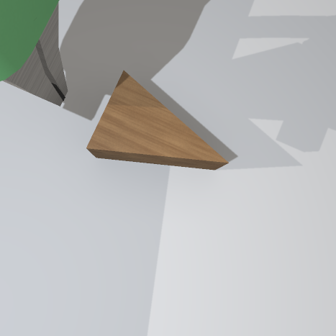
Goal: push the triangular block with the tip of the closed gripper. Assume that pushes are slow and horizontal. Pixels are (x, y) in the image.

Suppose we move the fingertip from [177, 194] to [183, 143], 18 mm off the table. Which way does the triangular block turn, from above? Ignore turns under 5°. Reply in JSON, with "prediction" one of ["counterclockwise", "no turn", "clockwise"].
{"prediction": "counterclockwise"}
